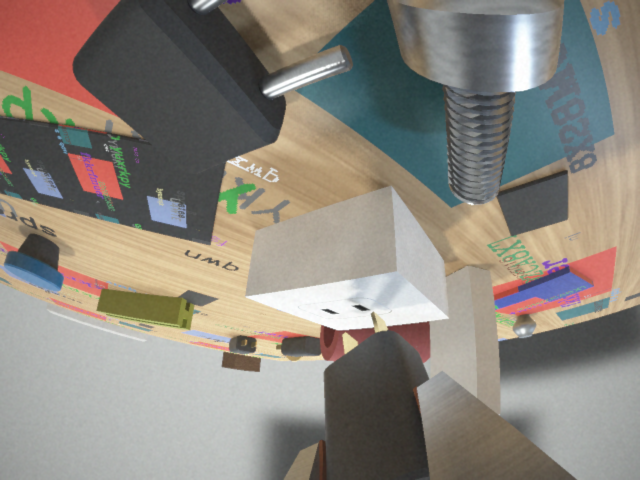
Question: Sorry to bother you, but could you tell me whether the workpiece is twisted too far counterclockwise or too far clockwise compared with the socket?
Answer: Counterclockwise
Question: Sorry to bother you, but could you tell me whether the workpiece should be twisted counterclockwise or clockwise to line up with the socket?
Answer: Clockwise
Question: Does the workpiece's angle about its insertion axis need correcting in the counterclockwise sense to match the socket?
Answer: No.
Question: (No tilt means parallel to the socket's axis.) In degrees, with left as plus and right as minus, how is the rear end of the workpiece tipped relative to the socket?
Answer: -7°
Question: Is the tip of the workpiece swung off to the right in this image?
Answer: No.
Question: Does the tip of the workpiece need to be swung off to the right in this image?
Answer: Yes.
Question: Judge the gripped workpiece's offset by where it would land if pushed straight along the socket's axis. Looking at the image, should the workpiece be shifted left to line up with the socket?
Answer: Yes
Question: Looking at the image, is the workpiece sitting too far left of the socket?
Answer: No
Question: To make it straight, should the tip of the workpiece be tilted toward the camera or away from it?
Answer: The tip should be tilted 41° toward the camera.
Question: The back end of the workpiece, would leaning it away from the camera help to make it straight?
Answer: Yes
